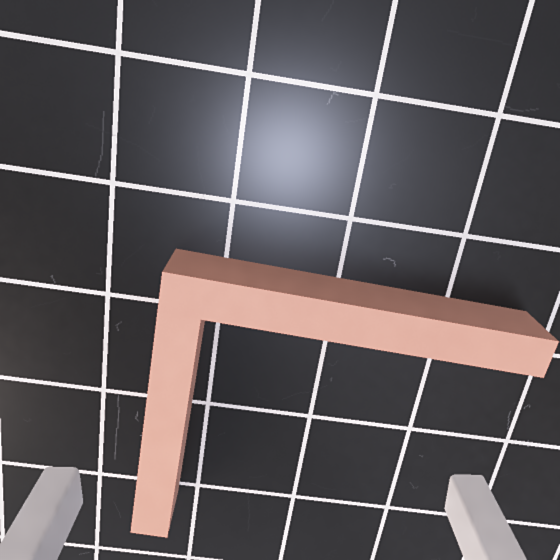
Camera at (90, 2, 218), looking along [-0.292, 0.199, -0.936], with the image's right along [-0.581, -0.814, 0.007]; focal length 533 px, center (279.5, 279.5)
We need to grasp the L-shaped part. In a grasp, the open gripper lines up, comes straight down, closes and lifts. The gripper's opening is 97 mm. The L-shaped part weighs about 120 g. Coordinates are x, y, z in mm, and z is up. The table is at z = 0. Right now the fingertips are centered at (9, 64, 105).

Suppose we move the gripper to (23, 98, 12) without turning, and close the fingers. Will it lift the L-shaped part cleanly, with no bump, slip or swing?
Yes

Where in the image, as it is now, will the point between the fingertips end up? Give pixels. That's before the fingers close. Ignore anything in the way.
(186, 350)

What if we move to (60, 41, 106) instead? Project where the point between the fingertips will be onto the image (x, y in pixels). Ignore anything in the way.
(216, 300)

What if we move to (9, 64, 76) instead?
(267, 423)

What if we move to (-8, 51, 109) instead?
(342, 520)
